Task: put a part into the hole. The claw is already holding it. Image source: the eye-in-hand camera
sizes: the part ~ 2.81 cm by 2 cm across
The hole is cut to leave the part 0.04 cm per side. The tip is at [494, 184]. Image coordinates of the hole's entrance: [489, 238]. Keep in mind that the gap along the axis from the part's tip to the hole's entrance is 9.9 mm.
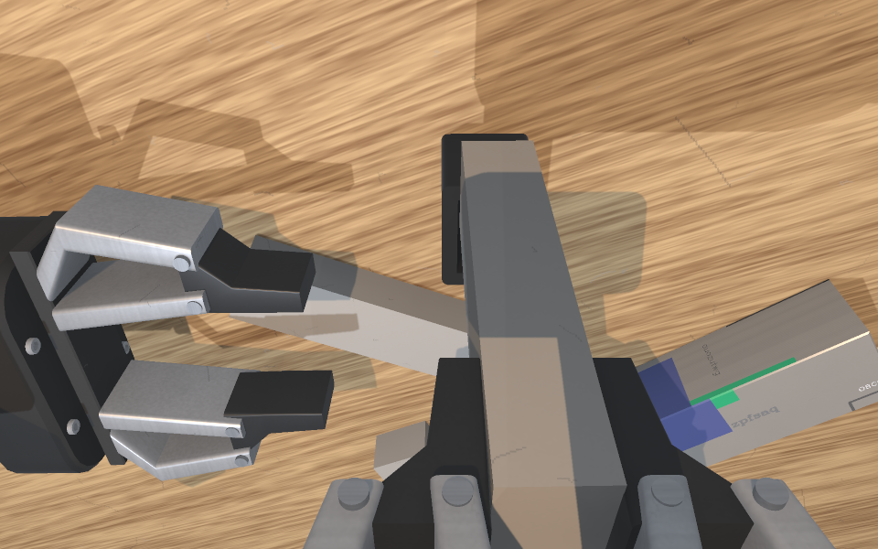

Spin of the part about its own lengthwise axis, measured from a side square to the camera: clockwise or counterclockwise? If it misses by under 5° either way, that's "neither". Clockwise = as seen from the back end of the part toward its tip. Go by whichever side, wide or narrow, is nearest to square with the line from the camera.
Clockwise

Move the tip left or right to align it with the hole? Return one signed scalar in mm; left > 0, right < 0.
3.7

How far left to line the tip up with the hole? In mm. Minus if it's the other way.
3.7

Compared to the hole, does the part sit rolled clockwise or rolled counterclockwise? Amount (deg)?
Clockwise, 0.3°

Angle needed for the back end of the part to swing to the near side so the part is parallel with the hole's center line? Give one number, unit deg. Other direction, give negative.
2.0

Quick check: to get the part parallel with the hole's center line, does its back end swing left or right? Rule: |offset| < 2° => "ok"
ok

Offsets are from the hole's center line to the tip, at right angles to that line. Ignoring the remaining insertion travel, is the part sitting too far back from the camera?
No.

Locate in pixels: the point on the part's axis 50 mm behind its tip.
[512, 297]

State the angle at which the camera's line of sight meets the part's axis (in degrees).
32.1°

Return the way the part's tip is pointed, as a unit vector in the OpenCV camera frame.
[-0.02, -0.64, 0.77]

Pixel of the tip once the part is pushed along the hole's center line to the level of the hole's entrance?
[492, 168]
